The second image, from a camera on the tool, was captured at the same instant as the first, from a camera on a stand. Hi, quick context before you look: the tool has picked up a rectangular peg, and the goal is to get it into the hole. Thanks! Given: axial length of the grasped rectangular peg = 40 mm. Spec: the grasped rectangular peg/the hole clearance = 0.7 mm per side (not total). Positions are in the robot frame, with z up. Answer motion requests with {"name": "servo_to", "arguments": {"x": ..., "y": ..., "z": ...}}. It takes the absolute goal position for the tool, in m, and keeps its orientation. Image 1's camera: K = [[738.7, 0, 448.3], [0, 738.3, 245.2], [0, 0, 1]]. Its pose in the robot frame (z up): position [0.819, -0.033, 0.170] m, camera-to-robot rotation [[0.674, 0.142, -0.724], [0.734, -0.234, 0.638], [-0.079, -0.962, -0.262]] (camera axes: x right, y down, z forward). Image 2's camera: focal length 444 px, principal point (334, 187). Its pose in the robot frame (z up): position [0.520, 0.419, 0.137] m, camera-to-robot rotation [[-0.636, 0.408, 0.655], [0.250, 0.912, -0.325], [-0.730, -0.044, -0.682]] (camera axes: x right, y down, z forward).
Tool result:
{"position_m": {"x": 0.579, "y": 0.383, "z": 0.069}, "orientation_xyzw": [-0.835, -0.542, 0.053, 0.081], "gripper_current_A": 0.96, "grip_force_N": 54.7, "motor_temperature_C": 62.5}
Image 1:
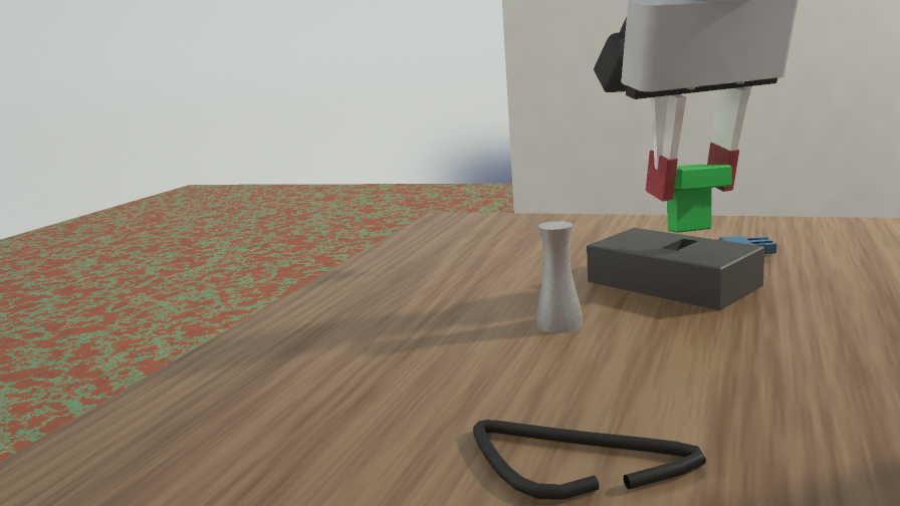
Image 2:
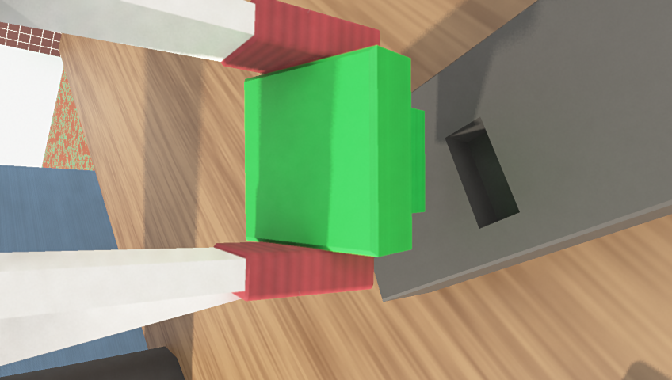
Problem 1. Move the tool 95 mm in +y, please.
{"name": "servo_to", "arguments": {"x": 0.579, "y": 0.478, "z": 0.069}}
